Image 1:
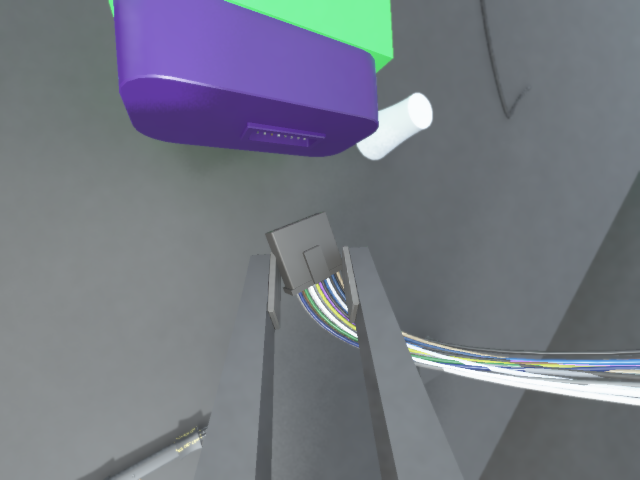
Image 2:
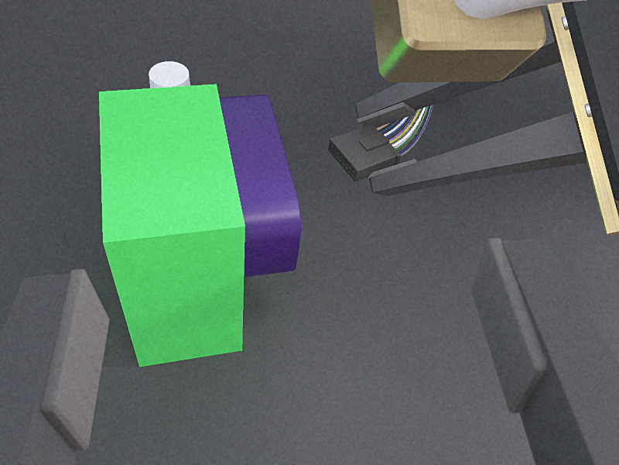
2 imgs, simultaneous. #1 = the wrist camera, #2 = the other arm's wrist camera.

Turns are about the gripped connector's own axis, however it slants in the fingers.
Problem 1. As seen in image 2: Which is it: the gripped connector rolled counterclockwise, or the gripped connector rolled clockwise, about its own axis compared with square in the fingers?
counterclockwise
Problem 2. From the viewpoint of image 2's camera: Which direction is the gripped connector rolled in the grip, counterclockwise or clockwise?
counterclockwise
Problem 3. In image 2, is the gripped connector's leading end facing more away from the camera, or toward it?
toward
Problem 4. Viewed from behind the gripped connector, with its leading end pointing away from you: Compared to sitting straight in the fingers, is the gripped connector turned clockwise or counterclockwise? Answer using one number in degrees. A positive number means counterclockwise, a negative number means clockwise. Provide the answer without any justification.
-28
